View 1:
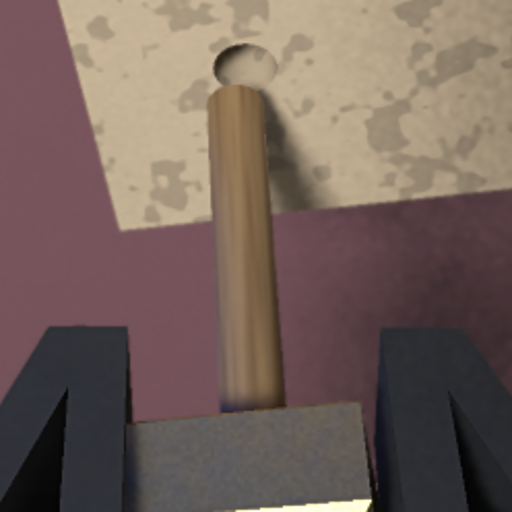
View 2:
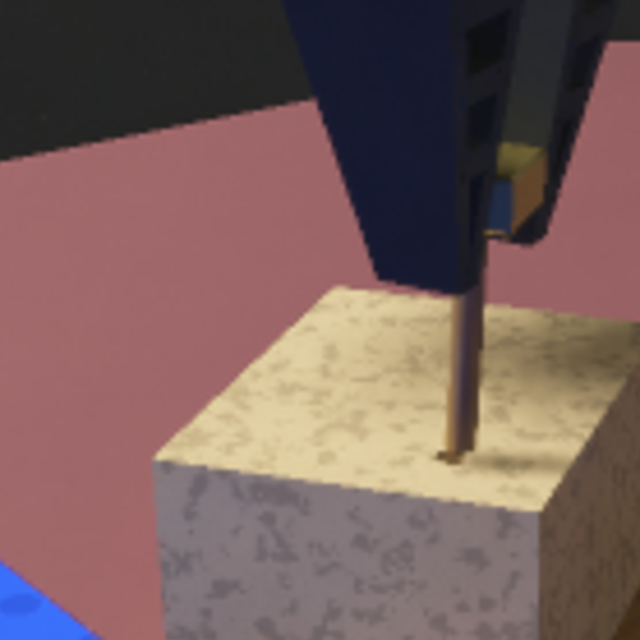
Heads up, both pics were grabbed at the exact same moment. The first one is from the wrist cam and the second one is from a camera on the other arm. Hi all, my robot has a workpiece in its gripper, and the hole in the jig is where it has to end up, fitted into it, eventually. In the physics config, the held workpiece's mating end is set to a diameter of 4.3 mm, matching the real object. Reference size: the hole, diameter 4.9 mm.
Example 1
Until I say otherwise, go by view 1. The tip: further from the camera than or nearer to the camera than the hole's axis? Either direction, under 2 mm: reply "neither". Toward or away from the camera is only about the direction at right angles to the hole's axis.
neither
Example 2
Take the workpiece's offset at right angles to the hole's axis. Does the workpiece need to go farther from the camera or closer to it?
Closer to the camera, by 1.5 mm.
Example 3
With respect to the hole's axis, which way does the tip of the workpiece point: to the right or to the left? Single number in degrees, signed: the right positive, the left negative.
-1
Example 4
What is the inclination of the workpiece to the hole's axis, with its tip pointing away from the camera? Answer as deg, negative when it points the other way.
-3
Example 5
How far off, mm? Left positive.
0.9 mm
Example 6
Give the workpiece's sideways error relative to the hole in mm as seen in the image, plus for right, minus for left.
-0.9 mm
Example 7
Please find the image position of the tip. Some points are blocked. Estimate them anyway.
(234, 101)
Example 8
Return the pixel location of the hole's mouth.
(245, 68)
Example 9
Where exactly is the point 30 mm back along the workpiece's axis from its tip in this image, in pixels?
(255, 444)
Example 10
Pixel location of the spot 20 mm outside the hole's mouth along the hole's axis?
(254, 266)
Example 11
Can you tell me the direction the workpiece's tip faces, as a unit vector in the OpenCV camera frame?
[0.04, -0.59, 0.81]
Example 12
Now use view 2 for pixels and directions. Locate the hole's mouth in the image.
(453, 456)
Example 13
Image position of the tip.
(460, 447)
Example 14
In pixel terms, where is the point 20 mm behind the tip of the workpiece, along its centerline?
(468, 305)
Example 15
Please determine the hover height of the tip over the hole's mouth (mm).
2.0 mm
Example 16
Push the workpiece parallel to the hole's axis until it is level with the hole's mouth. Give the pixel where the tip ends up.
(460, 461)
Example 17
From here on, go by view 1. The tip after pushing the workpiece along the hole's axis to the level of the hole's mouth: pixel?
(234, 83)
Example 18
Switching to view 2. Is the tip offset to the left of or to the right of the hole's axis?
right
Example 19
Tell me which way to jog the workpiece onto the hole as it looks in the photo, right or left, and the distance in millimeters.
Left, 1.0 millimeters
